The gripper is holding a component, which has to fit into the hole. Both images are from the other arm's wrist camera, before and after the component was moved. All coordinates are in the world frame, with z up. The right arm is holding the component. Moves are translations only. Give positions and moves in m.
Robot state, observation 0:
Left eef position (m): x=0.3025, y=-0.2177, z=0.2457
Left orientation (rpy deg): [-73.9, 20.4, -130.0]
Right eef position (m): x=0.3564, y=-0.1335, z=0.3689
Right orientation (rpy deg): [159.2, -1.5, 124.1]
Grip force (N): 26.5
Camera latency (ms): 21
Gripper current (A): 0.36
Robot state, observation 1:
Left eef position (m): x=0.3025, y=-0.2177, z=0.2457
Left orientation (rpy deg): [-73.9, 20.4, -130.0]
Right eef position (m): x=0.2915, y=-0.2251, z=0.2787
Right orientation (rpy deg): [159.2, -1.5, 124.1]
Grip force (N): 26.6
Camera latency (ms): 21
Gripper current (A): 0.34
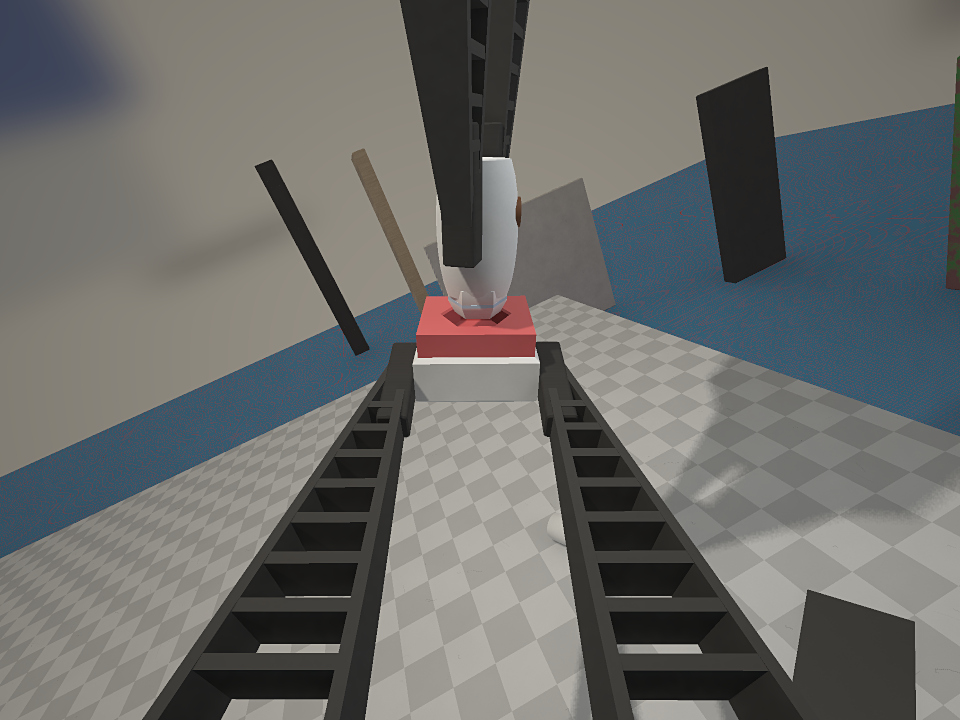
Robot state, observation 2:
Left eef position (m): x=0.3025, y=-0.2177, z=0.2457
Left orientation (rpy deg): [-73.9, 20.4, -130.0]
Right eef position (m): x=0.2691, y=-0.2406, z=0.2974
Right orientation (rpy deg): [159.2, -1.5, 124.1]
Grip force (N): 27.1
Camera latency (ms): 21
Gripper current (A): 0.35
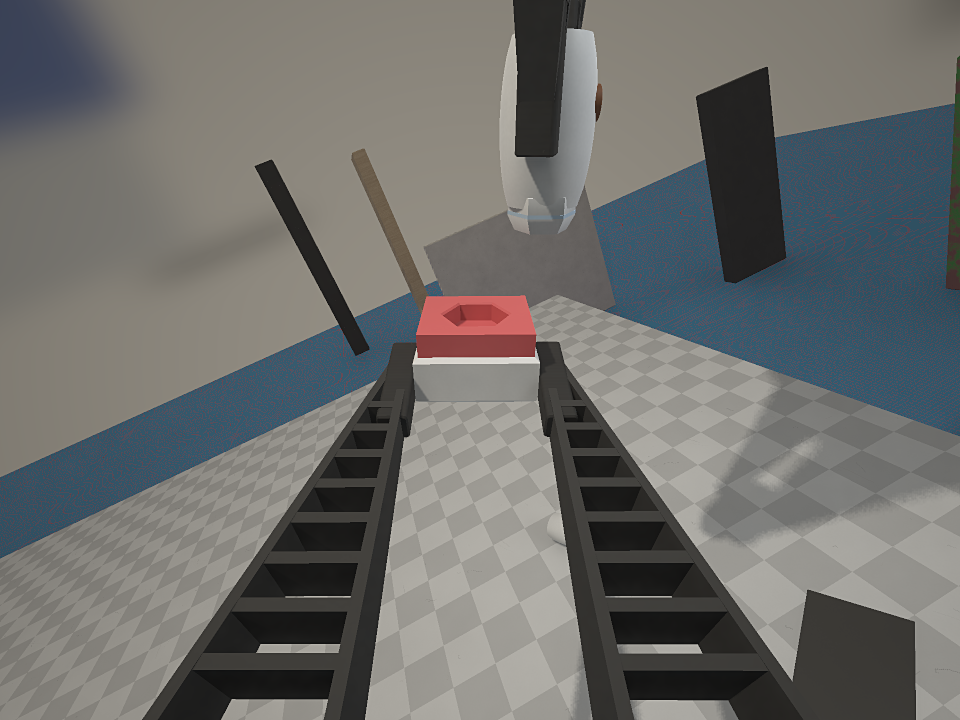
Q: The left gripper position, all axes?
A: x=0.3025, y=-0.2177, z=0.2457
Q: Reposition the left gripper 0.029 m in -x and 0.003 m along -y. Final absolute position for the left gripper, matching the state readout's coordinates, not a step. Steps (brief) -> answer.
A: Now at x=0.3025, y=-0.2177, z=0.2457
Move by x=-0.0290, y=-0.0030, z=0.0000
x: 0.3025 - 0.0290 = 0.2735
y: -0.2177 - 0.0030 = -0.2207
z: 0.2457 + 0.0000 = 0.2457
=> x=0.2735, y=-0.2207, z=0.2457
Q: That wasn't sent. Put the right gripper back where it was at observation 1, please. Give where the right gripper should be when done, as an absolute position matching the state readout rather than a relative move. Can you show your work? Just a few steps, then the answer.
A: Now at x=0.2691, y=-0.2406, z=0.2974
Move by x=0.0224, y=0.0155, z=-0.0187
x: 0.2691 + 0.0224 = 0.2915
y: -0.2406 + 0.0155 = -0.2251
z: 0.2974 - 0.0187 = 0.2787
=> x=0.2915, y=-0.2251, z=0.2787
